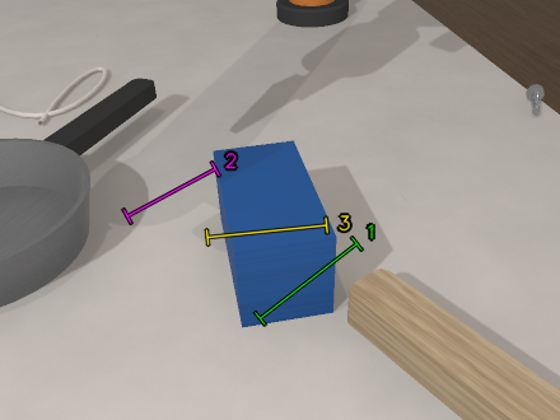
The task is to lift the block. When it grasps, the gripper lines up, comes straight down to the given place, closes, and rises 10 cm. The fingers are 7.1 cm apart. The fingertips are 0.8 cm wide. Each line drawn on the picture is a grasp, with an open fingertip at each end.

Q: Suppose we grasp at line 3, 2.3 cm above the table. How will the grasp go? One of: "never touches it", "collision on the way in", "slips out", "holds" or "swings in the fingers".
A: holds
